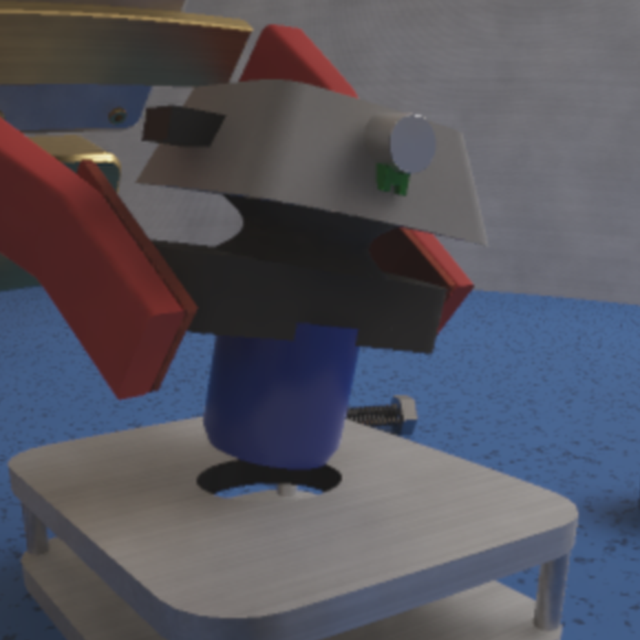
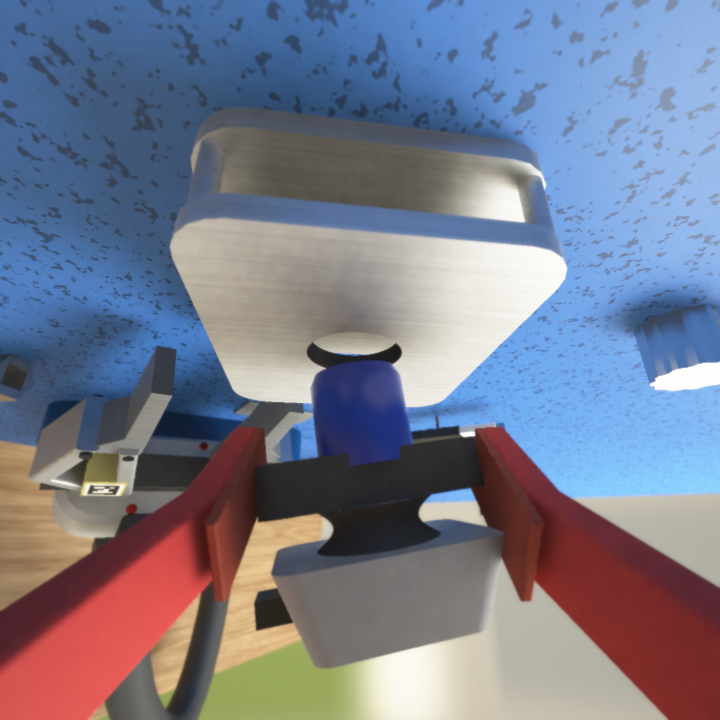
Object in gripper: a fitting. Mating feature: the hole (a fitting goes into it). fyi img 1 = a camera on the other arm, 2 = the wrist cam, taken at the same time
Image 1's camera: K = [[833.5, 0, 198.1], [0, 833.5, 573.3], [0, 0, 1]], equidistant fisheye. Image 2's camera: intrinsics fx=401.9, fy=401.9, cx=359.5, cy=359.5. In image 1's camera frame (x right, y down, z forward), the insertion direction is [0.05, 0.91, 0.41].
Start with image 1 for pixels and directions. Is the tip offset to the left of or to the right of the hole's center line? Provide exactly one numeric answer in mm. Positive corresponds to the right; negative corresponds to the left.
0.0

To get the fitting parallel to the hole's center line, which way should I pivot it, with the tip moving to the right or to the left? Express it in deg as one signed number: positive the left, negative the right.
-11

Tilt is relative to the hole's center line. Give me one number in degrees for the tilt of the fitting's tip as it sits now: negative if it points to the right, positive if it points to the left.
+11°

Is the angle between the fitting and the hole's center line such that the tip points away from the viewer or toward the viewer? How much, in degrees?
1° away

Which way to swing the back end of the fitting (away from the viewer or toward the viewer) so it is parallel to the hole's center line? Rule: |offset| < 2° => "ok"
ok

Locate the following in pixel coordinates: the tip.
[268, 447]

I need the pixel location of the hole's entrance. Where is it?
[269, 477]

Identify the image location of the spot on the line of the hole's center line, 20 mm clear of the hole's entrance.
[266, 368]

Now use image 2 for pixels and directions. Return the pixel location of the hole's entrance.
[354, 354]

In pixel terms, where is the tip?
[354, 372]

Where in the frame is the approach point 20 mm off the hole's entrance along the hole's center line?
[353, 424]

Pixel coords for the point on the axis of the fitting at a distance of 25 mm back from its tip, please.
[367, 465]

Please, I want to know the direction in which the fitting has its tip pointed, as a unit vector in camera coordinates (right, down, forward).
[-0.15, -0.95, 0.28]

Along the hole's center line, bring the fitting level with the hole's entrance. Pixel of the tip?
[354, 354]

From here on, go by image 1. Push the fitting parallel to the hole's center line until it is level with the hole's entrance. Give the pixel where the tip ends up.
[269, 477]
